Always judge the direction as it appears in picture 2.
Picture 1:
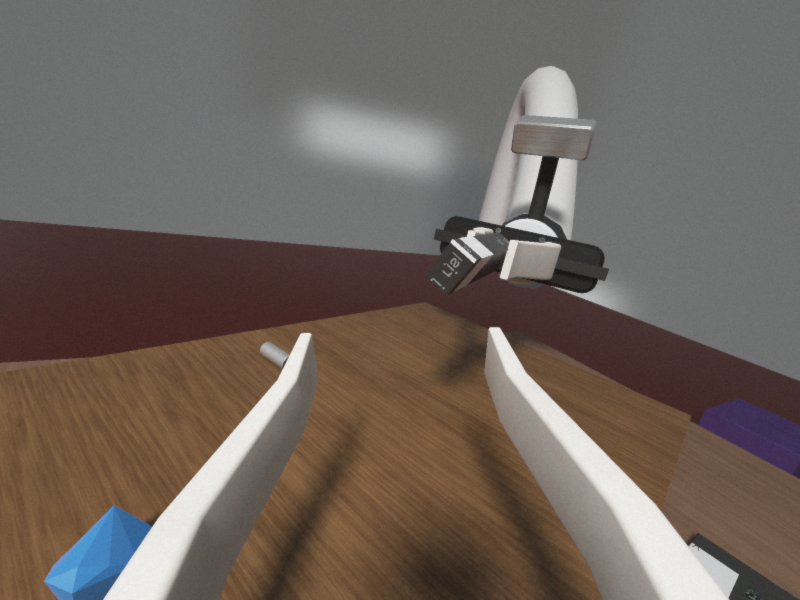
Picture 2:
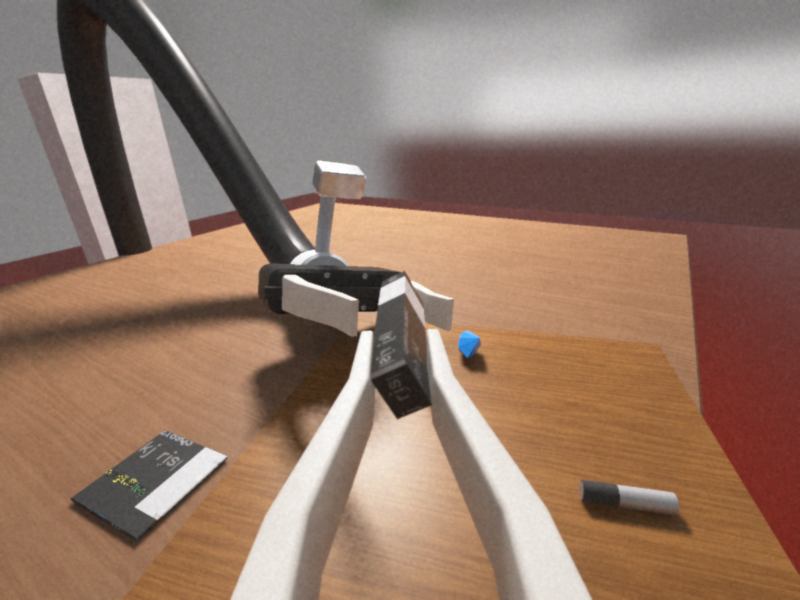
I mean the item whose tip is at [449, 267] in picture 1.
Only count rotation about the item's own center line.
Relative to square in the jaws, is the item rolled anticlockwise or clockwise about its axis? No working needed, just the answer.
Anticlockwise
